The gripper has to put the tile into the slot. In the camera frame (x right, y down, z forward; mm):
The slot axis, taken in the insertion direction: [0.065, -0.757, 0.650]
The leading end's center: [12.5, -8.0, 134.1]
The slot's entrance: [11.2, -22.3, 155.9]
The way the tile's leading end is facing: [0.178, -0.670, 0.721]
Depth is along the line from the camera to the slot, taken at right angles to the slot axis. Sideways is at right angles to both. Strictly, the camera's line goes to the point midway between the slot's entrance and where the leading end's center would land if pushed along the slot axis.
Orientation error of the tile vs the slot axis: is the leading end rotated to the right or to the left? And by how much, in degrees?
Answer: right, 6°
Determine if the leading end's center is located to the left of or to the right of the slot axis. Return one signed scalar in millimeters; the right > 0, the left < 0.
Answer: 3
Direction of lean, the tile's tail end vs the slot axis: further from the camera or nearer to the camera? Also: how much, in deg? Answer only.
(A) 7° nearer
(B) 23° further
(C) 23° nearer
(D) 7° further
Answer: A
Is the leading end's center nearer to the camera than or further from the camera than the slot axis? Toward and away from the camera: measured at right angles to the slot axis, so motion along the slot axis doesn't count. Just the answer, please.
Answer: nearer
